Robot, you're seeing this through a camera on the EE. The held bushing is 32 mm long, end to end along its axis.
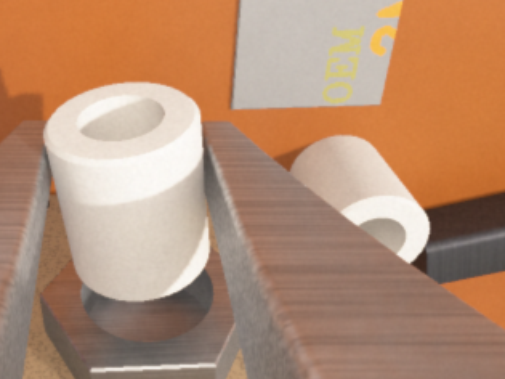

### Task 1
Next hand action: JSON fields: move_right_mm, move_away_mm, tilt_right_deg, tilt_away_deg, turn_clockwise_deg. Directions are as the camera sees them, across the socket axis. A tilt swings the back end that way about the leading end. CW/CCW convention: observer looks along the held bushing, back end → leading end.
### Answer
{"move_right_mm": 1.0, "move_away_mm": 0.2, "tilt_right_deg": 5, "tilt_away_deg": 2, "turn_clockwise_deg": 0}
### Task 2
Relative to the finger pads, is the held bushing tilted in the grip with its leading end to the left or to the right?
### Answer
Right
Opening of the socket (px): (146, 288)
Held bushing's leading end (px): (140, 248)
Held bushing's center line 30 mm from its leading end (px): (121, 125)
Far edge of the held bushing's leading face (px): (139, 205)
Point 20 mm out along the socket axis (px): (144, 215)
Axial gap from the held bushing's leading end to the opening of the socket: 12 mm
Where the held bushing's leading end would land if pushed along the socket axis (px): (142, 289)
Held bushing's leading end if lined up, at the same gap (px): (145, 247)
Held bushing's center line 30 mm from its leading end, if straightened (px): (135, 120)
